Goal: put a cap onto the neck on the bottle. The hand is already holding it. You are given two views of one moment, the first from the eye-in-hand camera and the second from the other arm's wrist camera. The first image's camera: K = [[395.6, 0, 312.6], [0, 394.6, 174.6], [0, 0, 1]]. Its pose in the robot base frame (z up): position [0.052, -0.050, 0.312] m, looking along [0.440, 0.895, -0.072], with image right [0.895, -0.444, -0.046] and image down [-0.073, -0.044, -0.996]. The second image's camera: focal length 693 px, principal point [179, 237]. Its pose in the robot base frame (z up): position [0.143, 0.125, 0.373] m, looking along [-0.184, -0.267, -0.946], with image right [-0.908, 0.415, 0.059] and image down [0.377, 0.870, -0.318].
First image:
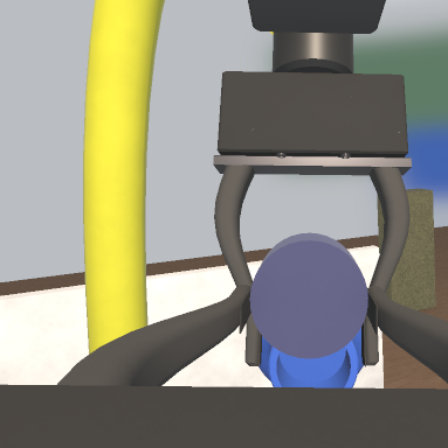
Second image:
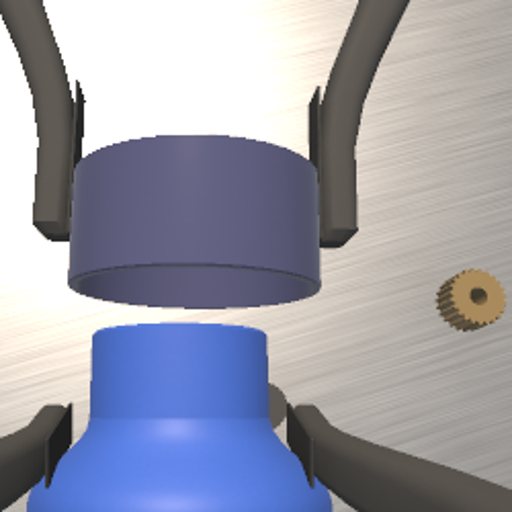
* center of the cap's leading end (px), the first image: [309, 284]
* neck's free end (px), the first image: [313, 366]
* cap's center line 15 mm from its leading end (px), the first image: [309, 295]
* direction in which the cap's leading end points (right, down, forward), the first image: [-0.01, 0.01, 1.00]
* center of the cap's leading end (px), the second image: [193, 290]
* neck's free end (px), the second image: [179, 333]
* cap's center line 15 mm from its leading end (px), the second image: [194, 210]
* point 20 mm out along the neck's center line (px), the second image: [179, 248]
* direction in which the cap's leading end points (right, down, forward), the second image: [-0.02, 0.97, -0.25]
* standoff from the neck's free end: 3 mm
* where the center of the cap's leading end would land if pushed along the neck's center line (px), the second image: [193, 310]
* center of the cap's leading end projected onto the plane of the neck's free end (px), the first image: [308, 282]

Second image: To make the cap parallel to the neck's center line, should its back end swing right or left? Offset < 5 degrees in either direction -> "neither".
neither

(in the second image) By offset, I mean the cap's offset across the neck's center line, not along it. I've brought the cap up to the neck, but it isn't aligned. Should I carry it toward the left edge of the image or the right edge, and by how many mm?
The left edge, 3 mm

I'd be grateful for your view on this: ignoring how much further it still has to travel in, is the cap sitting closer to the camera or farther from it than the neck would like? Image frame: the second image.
closer

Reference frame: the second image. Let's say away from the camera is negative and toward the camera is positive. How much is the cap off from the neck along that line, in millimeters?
+37 mm
